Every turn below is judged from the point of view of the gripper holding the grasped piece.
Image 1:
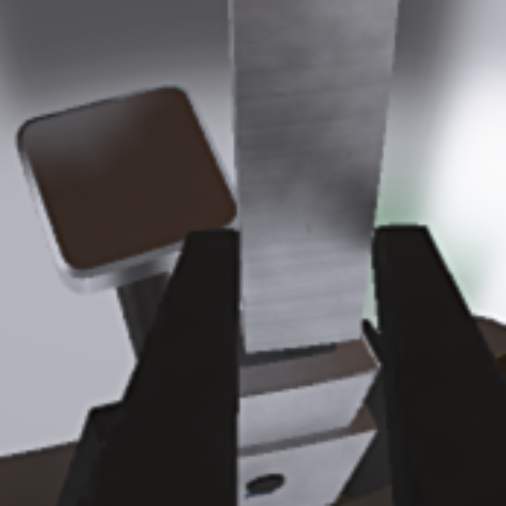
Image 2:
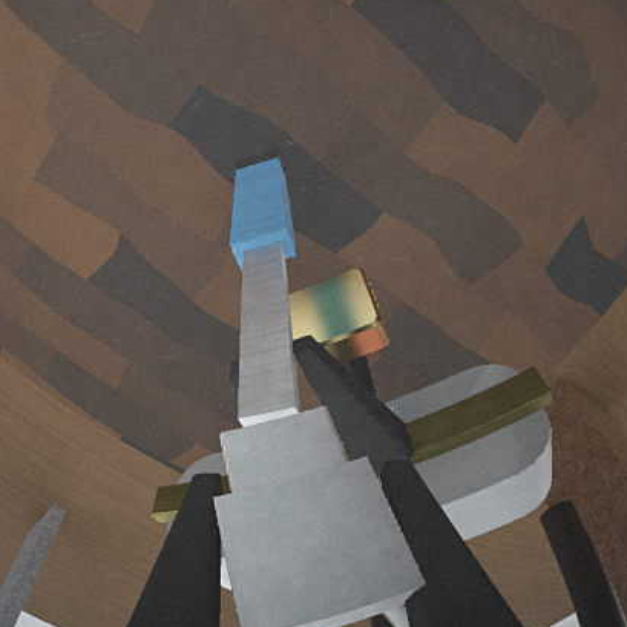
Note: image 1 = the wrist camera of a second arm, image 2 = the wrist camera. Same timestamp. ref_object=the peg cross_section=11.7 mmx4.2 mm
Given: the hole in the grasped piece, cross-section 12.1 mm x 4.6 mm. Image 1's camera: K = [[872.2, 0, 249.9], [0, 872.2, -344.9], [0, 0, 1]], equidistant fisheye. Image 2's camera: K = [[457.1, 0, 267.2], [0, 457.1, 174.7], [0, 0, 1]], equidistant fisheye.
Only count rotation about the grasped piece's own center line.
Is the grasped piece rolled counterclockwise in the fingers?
Yes
